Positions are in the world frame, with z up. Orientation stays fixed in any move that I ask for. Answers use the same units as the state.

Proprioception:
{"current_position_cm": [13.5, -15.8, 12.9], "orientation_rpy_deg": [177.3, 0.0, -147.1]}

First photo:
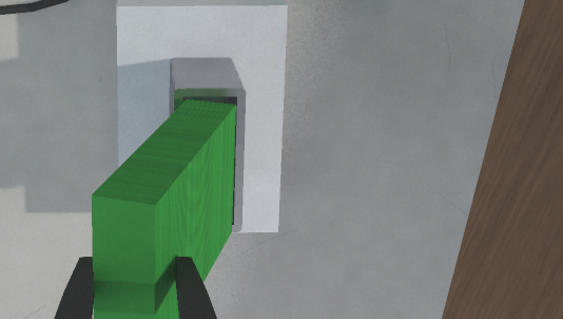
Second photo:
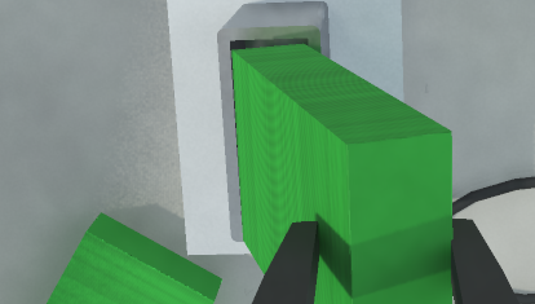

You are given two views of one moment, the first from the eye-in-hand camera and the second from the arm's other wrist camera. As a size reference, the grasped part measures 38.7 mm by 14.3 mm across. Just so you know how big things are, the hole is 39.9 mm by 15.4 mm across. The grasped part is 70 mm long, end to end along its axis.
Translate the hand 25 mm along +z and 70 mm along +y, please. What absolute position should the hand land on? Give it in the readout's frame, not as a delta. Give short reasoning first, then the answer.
Now at [13.5, -15.8, 12.9]
Move by [0.0, 7.0, 2.5]
x: 13.5 + 0.0 = 13.5
y: -15.8 + 7.0 = -8.8
z: 12.9 + 2.5 = 15.4
Answer: [13.5, -8.8, 15.4]
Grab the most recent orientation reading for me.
[177.3, 0.0, -147.1]
